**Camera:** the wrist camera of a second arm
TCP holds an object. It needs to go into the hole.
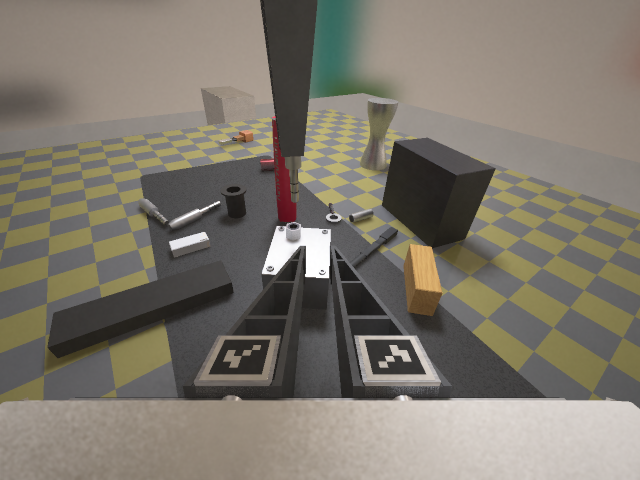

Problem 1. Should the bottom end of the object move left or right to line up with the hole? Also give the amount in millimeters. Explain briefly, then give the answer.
Lower end at (295, 201), hole at (293, 226)
Gap along the axis ≈ 24.7 mm
Pushed straight in, it lands at (295, 226)
Its miss has a component of 2.1 px right
Scale that way ≈ 1.17 px/mm
Offset = 2.1 / 1.17 = 1.8 mm
Final answer: Left, 1.8 mm
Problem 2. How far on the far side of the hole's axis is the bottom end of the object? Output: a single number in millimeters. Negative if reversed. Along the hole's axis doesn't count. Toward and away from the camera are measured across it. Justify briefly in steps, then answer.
Lower end at (295, 201), hole at (293, 226)
Gap along the axis ≈ 24.7 mm
Pushed straight in, it lands at (295, 226)
Its miss has a component of 0.2 px to the near side
Scale that way ≈ 0.66 px/mm
Offset = 0.2 / 0.66 = 0.3 mm
Final answer: -0.3
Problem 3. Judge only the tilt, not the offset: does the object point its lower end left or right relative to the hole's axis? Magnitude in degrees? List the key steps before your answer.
Lower end at (295, 201)
30 mm back along its center line: (293, 166)
If it were straight, that would be at (294, 165)
The difference has a component of 1.3 px left
At about 1.36 px/mm, that's 1.3 / 1.36 = 1.0 mm
Its upper end leans asin(1.0 / 30) = 2° that way, so its lower end points right
Final answer: Right, 2°
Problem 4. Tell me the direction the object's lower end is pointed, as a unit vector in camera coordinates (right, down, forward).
[0.00, 0.78, 0.63]
